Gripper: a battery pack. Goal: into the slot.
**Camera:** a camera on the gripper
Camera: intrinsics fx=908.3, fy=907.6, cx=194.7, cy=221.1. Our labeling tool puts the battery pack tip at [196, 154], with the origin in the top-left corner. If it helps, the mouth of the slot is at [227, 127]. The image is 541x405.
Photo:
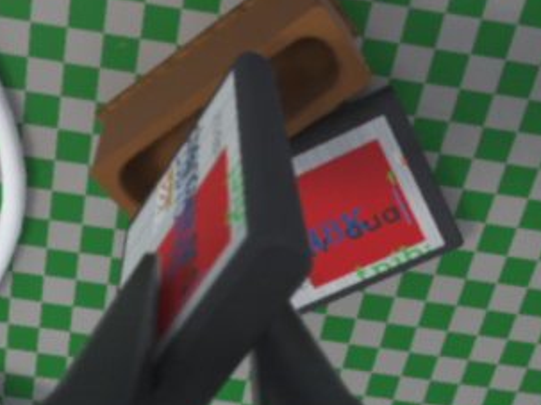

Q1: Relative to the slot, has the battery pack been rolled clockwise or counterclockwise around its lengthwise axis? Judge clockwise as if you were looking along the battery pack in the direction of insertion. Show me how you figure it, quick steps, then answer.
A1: Across its tip, its midline runs from [182, 146] to [210, 161]
Matched to the slot, that would run from [186, 142] to [206, 166]
So it's rolled about 21° counterclockwise
So: Counterclockwise

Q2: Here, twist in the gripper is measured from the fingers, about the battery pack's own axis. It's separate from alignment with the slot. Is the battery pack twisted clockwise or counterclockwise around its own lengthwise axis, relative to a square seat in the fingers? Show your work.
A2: Across its tip, its midline runs from [182, 146] to [210, 161]
Square in the fingers, that would run from [180, 154] to [213, 154]
So it's rolled about 31° clockwise
So: Clockwise

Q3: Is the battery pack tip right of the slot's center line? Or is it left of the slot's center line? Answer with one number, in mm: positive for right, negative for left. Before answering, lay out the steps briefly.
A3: Tip at [196, 154], slot at [227, 127]
Gap along the axis ≈ 8.6 mm
Pushed straight in, it lands at [197, 138]
Its miss has a component of 30.4 px left
Scale that way ≈ 4.59 px/mm
Offset = 30.4 / 4.59 = 6.6 mm
So: -6.6

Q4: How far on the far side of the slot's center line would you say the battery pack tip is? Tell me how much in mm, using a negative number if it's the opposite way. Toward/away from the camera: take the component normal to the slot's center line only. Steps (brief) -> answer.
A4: Tip at [196, 154], slot at [227, 127]
Gap along the axis ≈ 8.6 mm
Pushed straight in, it lands at [197, 138]
Its miss has a component of 10.4 px away from the camera
Scale that way ≈ 4.25 px/mm
Offset = 10.4 / 4.25 = 2.4 mm
So: +2.4
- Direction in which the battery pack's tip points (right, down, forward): [0.01, -0.47, 0.88]
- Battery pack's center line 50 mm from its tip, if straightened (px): [194, 279]
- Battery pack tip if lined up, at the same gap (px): [228, 142]
